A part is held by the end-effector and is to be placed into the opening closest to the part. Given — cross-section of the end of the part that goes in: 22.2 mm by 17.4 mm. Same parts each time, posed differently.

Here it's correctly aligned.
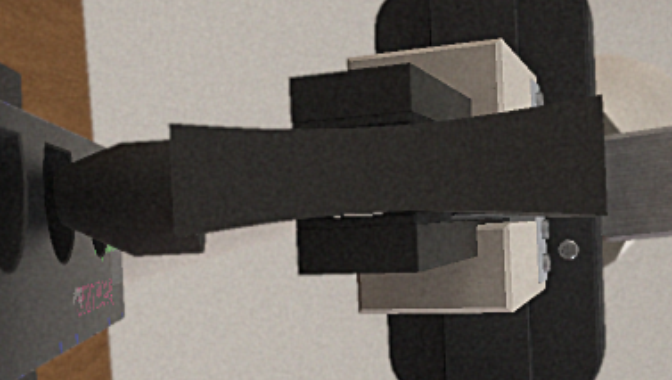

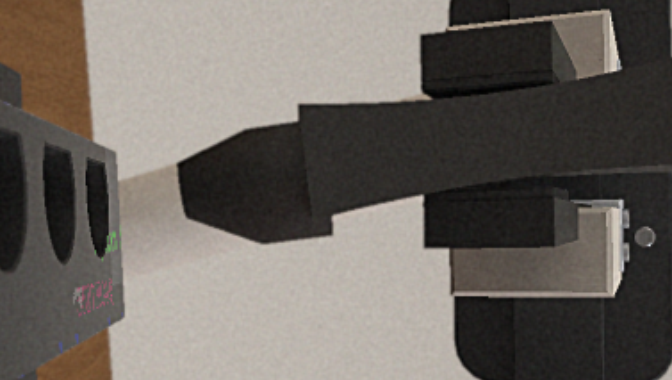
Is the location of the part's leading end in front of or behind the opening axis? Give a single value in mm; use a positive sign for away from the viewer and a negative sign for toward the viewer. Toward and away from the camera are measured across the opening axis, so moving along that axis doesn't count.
0.3
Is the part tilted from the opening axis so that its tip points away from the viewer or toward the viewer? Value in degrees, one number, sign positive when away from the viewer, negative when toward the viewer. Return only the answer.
1
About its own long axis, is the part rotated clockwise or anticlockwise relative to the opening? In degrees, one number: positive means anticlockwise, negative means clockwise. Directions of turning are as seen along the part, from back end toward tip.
0
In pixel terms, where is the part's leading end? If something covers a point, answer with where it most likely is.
[182, 184]
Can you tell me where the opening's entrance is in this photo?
[60, 191]
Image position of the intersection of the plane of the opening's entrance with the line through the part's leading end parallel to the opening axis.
[61, 191]

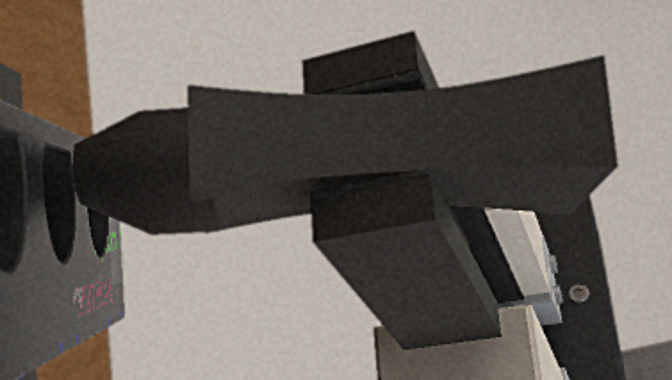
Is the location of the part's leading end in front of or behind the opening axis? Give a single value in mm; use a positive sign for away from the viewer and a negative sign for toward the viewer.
4.2
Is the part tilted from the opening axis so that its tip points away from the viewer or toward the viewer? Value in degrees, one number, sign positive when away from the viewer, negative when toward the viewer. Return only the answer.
0
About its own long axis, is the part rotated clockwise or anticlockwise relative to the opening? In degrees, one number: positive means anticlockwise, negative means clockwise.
-14
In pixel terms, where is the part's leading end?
[80, 171]
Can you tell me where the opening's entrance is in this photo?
[60, 191]
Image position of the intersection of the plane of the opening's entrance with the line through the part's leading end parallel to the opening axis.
[64, 172]

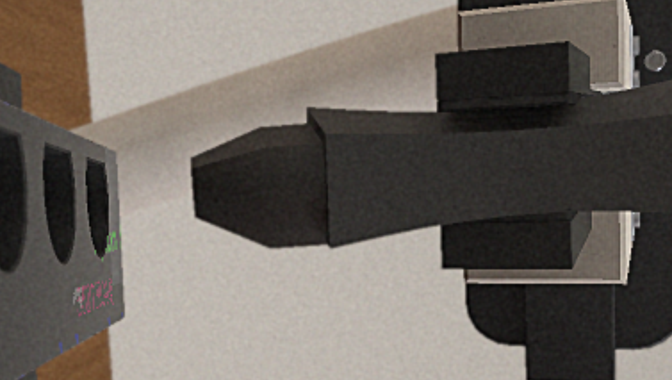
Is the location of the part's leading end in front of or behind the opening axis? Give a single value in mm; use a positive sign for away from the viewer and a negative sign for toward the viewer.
-2.7
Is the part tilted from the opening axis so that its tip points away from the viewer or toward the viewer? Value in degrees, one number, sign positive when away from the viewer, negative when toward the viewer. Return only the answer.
-4
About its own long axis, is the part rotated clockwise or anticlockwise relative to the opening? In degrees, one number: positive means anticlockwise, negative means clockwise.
15
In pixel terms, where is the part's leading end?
[192, 182]
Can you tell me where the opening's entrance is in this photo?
[60, 191]
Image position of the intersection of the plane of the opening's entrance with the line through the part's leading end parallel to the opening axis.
[57, 190]

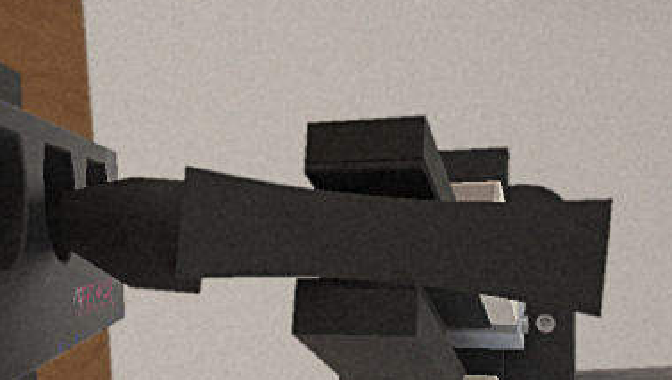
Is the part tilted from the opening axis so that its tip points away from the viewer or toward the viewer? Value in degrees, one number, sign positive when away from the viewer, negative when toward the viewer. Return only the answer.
-1
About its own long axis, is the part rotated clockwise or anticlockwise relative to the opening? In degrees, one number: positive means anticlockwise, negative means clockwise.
0
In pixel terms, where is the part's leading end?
[67, 212]
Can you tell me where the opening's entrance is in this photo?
[60, 191]
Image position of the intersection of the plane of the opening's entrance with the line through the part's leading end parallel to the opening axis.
[61, 213]

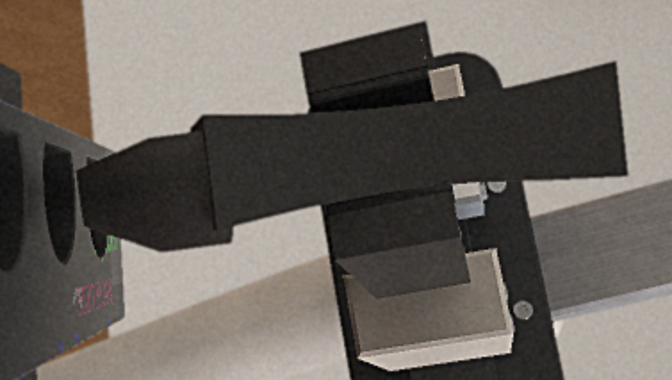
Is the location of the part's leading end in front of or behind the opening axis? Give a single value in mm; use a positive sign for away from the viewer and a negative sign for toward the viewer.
-4.9
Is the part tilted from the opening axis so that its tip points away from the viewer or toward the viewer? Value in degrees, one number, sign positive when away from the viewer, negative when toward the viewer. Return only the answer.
-9
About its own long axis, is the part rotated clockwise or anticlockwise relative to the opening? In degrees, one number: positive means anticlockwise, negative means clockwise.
2
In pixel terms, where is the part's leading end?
[79, 191]
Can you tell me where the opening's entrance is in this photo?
[60, 191]
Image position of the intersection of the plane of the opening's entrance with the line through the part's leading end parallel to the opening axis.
[54, 192]

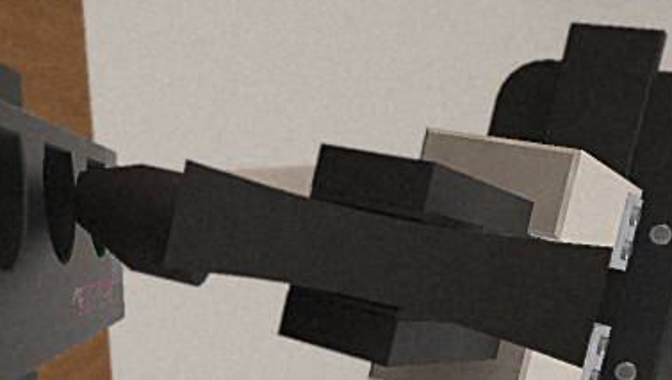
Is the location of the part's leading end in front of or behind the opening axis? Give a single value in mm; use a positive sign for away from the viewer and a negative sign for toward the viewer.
6.6
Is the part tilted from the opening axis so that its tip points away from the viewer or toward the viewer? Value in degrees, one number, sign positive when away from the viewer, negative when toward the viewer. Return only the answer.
10
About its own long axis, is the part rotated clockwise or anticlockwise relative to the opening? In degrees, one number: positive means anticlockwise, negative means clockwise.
0
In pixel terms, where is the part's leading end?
[85, 191]
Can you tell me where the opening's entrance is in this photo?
[60, 191]
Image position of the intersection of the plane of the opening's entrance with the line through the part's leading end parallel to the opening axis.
[69, 192]

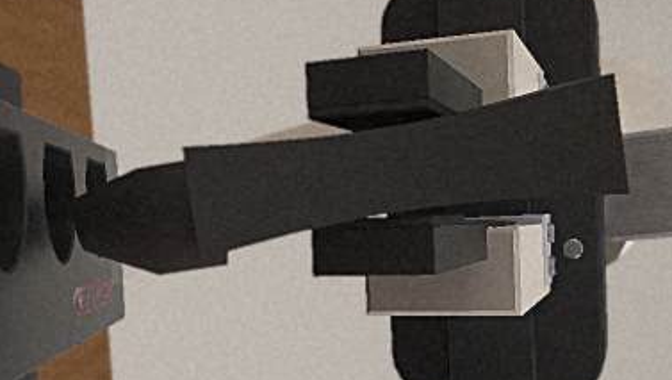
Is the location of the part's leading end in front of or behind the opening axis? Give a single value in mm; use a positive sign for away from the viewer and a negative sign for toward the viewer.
0.3
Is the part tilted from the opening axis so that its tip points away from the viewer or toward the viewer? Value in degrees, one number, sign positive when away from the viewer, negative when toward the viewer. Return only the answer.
0
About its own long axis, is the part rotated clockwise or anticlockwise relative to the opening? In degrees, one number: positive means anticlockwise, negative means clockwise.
5
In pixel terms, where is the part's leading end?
[80, 217]
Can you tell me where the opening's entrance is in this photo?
[60, 191]
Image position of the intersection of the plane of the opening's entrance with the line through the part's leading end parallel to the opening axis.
[62, 218]
